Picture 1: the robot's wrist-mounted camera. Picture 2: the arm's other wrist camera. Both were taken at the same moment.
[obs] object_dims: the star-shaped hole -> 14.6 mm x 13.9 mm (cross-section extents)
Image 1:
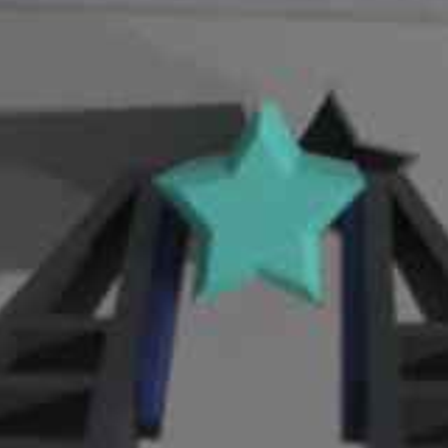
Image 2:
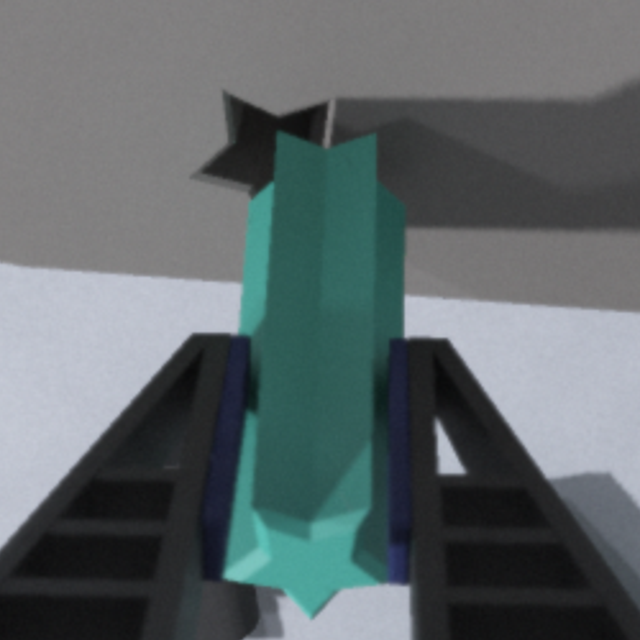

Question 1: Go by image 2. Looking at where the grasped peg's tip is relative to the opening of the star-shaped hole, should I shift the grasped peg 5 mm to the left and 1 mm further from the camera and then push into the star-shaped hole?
No. Swing the grasped peg's rear end 5.1 deg to the left and 6.4 deg nearer to the camera, pivoting on its leading end. Then make that move, and slide it straight in.
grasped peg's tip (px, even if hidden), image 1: (271, 189)
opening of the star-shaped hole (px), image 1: (325, 182)
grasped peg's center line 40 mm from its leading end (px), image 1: (259, 212)
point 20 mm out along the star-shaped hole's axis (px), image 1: (343, 224)
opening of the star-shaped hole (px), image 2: (278, 159)
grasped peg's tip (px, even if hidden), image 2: (327, 177)
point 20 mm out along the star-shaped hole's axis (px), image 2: (251, 287)
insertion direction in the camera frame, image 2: [0.08, -0.61, 0.79]
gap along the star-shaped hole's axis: 3 mm
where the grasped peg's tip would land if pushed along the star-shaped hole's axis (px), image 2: (330, 161)
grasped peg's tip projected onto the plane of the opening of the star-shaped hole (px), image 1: (270, 183)

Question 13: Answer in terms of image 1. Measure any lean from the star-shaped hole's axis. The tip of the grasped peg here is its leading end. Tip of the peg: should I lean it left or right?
Left.

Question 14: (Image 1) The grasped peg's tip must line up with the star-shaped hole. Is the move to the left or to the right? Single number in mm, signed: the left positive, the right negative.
-5

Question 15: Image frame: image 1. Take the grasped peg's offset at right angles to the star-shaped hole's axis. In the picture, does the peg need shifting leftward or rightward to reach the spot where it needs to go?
It needs shifting rightward.
